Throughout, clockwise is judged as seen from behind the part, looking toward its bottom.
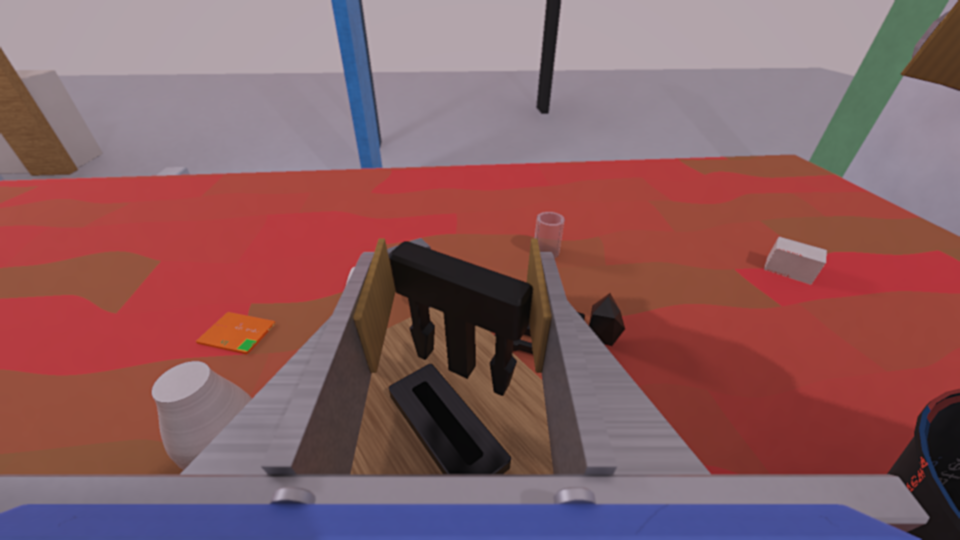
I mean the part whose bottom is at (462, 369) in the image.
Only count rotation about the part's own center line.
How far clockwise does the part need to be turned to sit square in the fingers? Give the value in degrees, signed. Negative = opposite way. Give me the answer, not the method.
-28.2
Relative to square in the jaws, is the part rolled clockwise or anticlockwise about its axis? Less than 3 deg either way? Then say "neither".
clockwise
